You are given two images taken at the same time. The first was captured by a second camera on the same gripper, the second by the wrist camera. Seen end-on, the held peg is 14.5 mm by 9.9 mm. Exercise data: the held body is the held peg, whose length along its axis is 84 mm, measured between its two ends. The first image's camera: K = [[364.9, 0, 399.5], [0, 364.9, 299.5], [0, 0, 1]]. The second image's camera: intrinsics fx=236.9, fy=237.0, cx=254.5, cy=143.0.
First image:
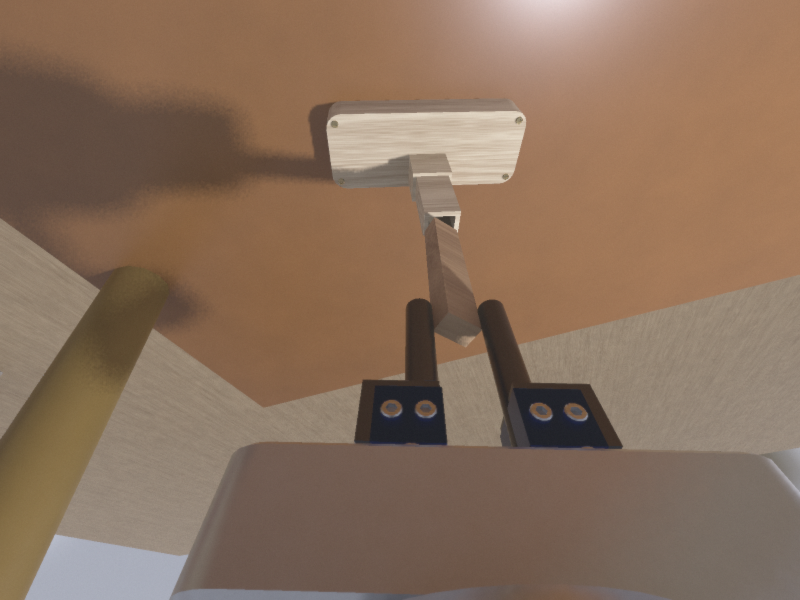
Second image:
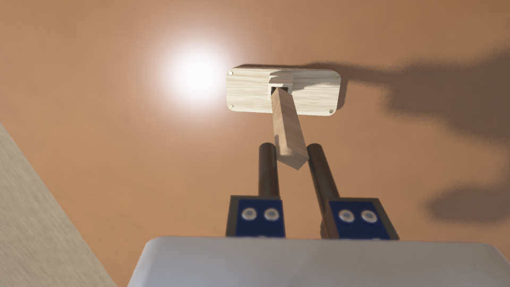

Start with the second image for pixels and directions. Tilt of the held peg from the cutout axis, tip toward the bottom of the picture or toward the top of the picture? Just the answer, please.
Up
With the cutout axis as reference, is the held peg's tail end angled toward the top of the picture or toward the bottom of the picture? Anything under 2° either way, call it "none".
Down
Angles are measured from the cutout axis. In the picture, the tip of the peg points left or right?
left
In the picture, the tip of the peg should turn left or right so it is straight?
right
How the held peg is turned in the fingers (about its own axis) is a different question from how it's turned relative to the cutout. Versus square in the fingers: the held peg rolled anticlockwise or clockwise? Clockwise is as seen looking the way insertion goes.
Clockwise
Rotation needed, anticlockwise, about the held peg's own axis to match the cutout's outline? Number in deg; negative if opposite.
30
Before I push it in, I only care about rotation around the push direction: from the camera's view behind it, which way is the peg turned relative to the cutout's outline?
Clockwise
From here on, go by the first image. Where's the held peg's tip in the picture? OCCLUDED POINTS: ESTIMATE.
[440, 231]
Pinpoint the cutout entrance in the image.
[441, 224]
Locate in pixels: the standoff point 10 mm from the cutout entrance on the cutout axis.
[444, 234]
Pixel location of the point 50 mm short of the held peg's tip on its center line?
[448, 279]
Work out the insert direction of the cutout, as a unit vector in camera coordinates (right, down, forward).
[-0.08, -0.73, 0.68]
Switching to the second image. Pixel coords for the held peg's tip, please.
[281, 95]
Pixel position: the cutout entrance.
[279, 93]
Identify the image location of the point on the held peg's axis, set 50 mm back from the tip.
[286, 126]
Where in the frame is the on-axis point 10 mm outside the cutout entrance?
[279, 95]
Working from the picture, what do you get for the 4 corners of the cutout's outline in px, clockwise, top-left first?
[271, 86], [288, 87], [287, 99], [270, 98]
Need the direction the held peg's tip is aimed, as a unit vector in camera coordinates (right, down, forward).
[0.02, -0.57, 0.82]
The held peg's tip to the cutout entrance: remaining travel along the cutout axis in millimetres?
7.3 mm
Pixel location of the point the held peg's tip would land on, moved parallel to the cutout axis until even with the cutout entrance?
[281, 93]
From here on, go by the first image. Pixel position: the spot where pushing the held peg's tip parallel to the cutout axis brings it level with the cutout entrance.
[438, 223]
